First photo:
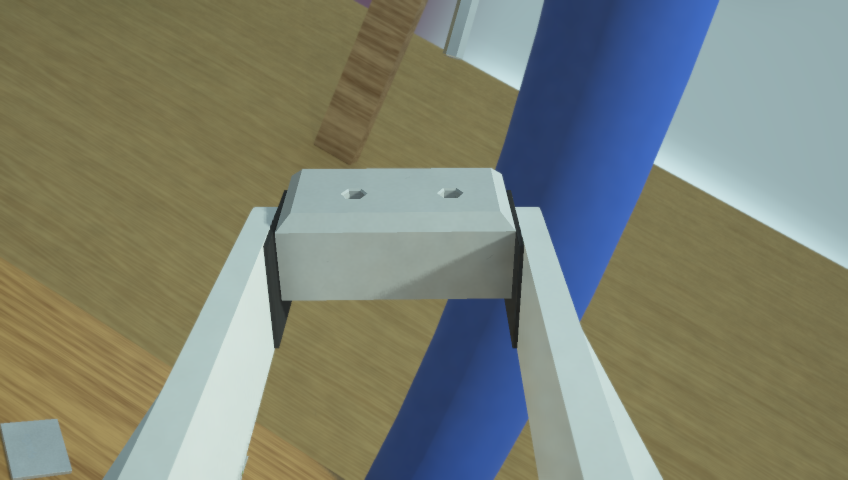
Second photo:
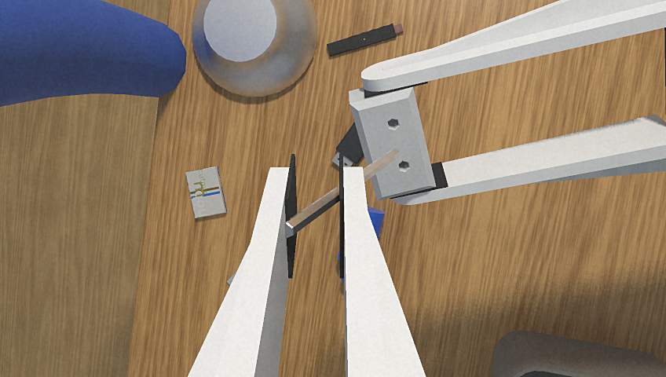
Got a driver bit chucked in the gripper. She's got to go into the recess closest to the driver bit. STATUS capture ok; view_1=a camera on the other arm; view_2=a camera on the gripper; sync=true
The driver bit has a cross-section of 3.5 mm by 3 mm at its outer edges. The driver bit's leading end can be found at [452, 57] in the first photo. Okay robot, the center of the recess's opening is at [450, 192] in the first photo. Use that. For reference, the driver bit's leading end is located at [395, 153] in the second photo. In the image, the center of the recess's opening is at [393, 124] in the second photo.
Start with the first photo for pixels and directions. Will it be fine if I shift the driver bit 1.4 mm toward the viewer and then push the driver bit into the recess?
No. Swing the driver bit's tail end 15 degrees to the left and 20 degrees toward the viewer, pivoting on its tip. Roll it 15 degrees anticlockwise, as seen from its tail end. Then make that move, and push it straight in.
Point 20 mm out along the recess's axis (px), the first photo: [452, 83]
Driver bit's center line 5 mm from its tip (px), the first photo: [460, 27]
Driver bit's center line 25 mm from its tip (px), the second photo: [368, 171]
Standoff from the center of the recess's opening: 23.9 mm
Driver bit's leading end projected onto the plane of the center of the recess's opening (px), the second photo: [389, 125]
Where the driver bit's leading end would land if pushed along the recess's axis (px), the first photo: [449, 189]
